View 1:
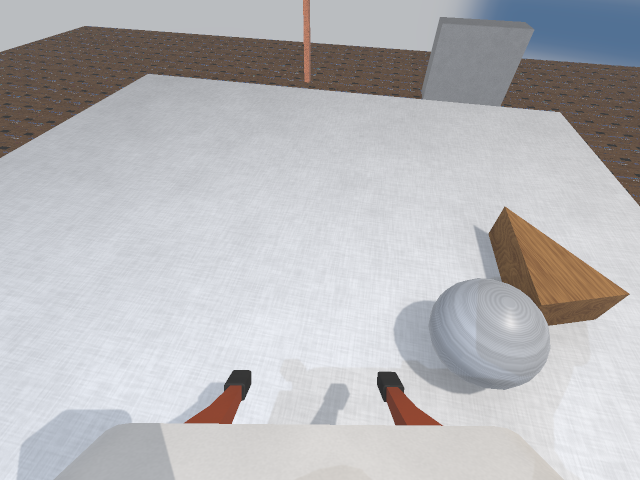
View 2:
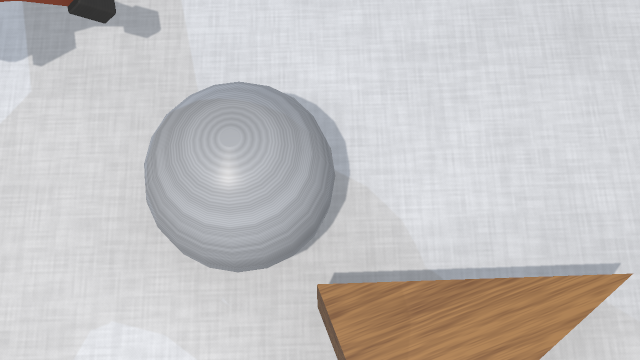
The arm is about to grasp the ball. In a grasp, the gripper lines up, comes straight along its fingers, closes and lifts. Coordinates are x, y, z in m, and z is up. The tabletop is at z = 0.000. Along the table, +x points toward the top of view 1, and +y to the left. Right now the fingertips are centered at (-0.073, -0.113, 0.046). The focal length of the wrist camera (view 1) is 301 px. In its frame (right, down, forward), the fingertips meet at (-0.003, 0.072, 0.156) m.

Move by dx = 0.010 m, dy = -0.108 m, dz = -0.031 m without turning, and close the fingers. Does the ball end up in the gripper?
No

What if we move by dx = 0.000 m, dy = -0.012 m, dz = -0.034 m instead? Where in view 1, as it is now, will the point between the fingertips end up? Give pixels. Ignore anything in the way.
(334, 398)

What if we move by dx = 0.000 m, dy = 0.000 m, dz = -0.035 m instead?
(314, 399)

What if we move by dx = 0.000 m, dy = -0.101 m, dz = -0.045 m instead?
(474, 404)

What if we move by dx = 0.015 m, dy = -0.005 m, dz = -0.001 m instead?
(322, 350)
